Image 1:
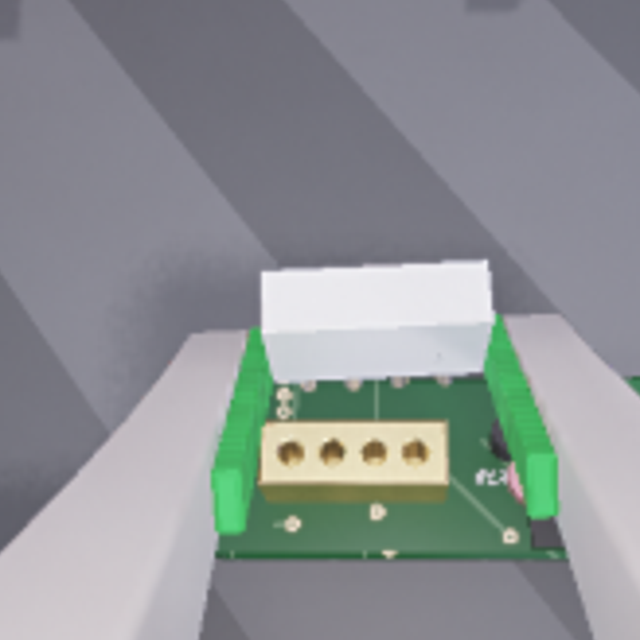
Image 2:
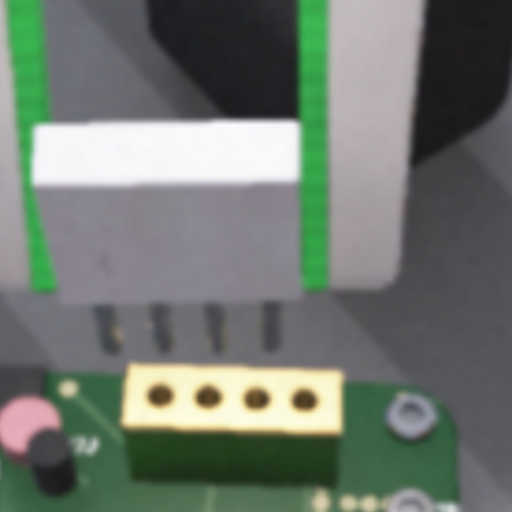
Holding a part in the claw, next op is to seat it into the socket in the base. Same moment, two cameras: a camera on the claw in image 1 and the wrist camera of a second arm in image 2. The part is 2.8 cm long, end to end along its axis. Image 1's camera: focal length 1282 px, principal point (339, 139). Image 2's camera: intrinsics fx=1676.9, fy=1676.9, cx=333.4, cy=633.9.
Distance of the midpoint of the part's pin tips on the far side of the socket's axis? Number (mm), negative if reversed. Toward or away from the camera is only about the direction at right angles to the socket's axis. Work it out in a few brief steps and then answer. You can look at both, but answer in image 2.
Image 2: tip at (191, 345), socket at (232, 397)
Image 1: tip at (376, 379), socket at (352, 451)
Let g be the gap along the axis, d the offset away from image 2's camera, and s the offset to the right in image 2
s ≈ -3.7 mm
In image 2 it looks 5.1 mm out along the axis: 0.54 g + 0.84 d + 0.02 s = 5.1
In image 1 it looks 7.4 mm out along the axis: 0.22 g - 0.98 d + 0.03 s = 7.4
Solving: g = 15.9 mm, d = -4.1 mm
Answer: -4.1
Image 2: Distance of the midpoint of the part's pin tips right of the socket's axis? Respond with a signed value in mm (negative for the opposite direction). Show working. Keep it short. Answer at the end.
Tip at (191, 345), socket at (232, 397)
Gap along the axis ≈ 16.0 mm
Pushed straight in, it lands at (200, 433)
Its miss has a component of 35.1 px left
Scale that way ≈ 9.55 px/mm
Offset = 35.1 / 9.55 = 3.7 mm
Answer: -3.7
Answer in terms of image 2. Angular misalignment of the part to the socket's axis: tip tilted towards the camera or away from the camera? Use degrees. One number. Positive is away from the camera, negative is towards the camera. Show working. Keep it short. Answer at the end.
Tip at (191, 345)
20 mm back along its center line: (174, 212)
If it were straight, that would be at (178, 210)
The difference has a component of 2.0 px towards the camera
At about 9.47 px/mm, that's 2.0 / 9.47 = 0.2 mm
Its top leans asin(0.2 / 20) = 1° that way, so its tip points away from the camera
Answer: 1
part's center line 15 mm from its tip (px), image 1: (376, 338)
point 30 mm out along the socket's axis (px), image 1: (343, 386)
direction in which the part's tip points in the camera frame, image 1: [0.03, 0.45, 0.89]
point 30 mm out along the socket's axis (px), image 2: (221, 214)
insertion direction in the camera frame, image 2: [-0.02, 0.42, 0.91]
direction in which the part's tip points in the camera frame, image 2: [0.00, 0.41, 0.91]
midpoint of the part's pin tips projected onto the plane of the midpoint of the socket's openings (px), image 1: (378, 414)
